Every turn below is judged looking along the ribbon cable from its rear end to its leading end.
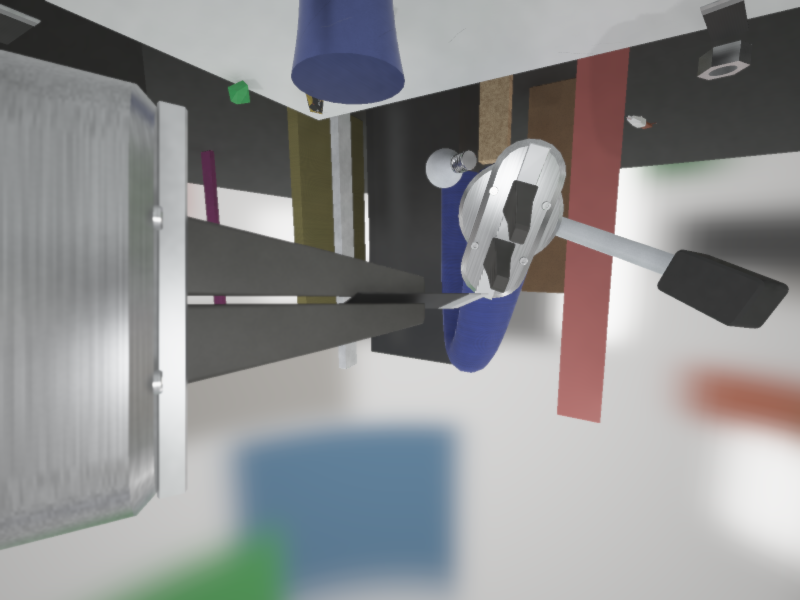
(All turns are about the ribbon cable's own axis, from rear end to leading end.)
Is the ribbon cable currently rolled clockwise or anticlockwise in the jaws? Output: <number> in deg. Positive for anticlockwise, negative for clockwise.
17
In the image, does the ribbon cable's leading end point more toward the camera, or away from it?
away
